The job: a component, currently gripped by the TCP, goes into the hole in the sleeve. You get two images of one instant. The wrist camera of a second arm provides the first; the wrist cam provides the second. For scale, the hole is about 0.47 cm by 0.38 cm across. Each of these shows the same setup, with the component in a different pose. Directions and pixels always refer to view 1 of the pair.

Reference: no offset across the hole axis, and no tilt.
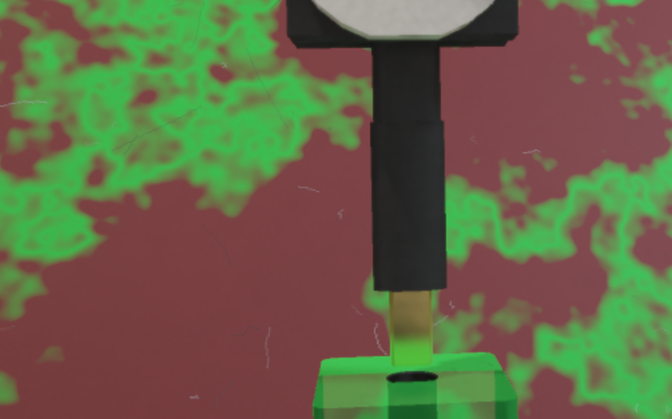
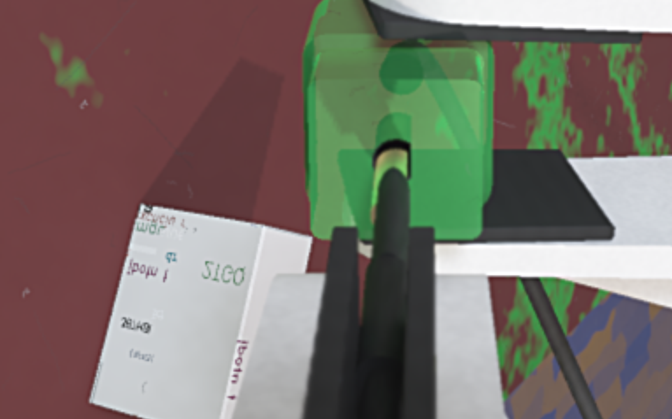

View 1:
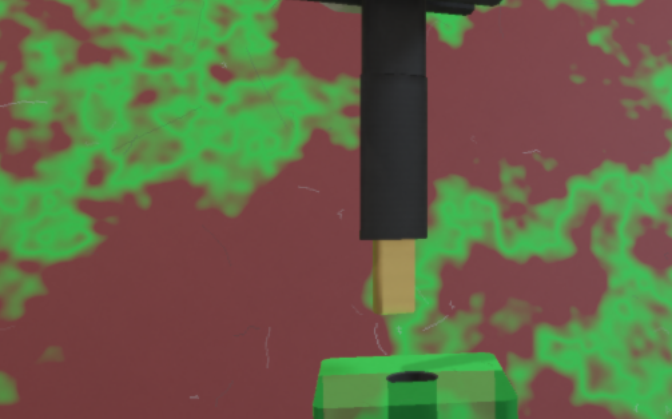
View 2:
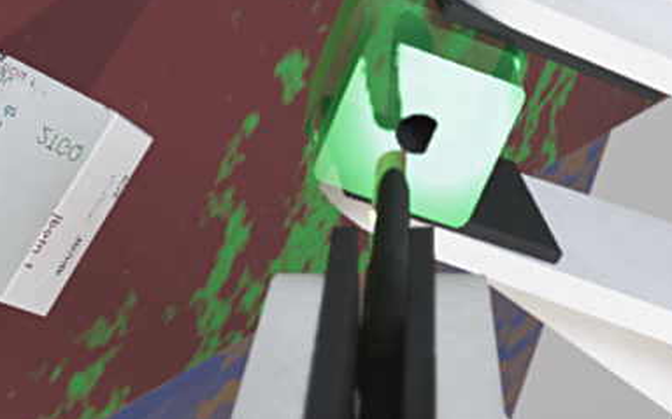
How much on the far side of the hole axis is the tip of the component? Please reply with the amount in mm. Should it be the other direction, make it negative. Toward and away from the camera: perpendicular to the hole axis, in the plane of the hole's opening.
+2.0

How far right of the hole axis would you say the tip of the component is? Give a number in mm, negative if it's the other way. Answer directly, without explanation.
-1.6

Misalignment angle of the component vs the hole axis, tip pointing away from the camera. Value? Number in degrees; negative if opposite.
-3
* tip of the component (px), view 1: (393, 312)
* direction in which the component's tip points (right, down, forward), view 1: [0.00, 1.00, -0.02]
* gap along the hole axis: 5.9 mm
